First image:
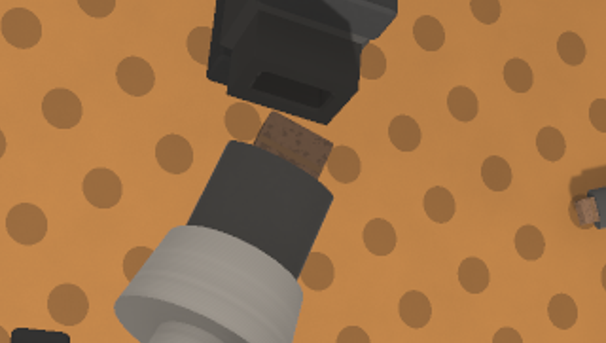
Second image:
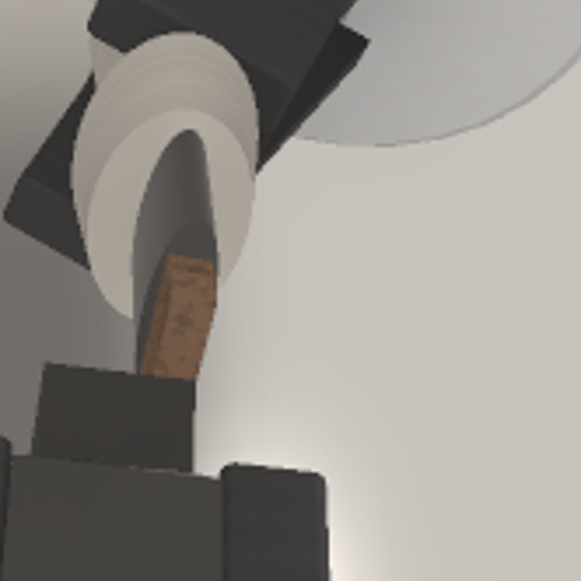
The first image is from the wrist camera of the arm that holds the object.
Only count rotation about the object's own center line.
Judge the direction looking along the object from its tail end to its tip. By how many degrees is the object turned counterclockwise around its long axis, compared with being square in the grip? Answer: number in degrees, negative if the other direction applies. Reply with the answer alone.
-9
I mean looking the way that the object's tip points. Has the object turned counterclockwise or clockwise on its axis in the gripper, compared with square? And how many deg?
9 degrees clockwise
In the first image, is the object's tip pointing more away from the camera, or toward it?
away
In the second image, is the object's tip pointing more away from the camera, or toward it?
toward
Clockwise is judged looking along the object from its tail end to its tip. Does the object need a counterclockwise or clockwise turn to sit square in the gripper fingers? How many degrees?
9 degrees counterclockwise
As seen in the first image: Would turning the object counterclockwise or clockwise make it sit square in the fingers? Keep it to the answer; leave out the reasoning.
counterclockwise
